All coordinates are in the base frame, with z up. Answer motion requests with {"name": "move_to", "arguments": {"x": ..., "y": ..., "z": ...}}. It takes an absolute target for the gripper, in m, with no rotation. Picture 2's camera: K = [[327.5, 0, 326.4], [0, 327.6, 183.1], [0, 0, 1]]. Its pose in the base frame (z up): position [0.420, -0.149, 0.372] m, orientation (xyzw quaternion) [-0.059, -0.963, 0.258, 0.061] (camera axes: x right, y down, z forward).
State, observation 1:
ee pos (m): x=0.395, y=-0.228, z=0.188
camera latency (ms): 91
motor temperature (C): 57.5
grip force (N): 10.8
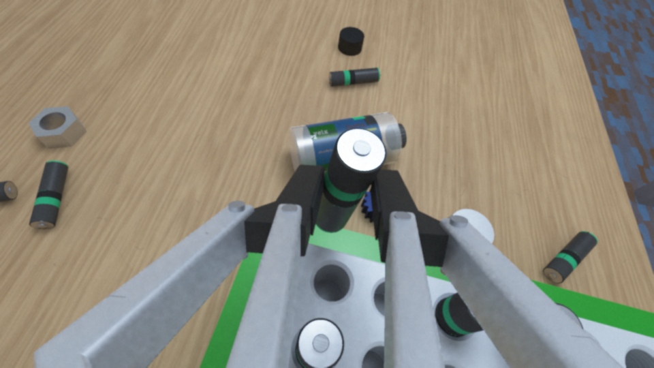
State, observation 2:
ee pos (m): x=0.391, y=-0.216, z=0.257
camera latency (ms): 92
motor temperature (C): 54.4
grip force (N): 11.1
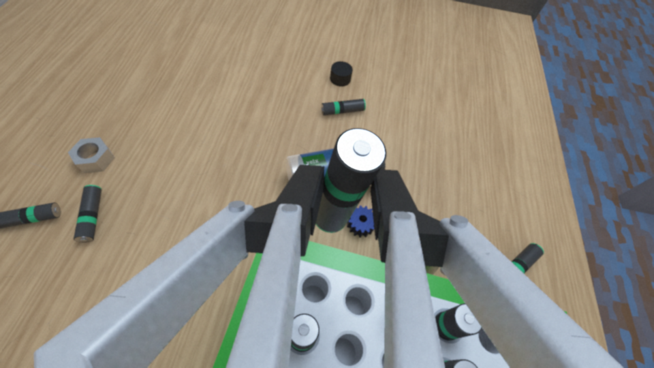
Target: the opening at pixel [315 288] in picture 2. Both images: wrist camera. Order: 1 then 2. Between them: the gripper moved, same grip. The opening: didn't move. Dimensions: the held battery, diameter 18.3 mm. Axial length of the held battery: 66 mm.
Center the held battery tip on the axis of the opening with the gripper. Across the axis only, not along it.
{"name": "move_to", "arguments": {"x": 0.396, "y": -0.199, "z": 0.257}}

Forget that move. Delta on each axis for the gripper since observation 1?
x=-0.004, y=0.012, z=0.069

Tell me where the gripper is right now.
x=0.391, y=-0.216, z=0.257
